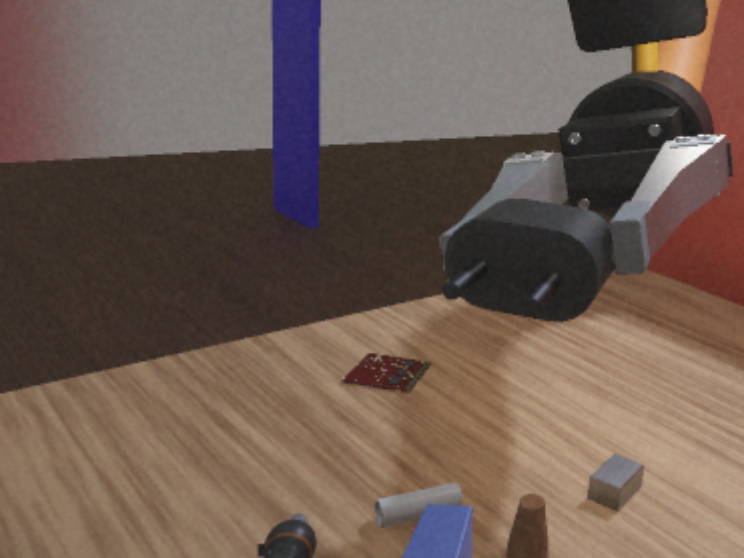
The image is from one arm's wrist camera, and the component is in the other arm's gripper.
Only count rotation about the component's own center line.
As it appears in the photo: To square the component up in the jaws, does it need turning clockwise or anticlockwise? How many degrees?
14 degrees anticlockwise
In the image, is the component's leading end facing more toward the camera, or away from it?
Toward
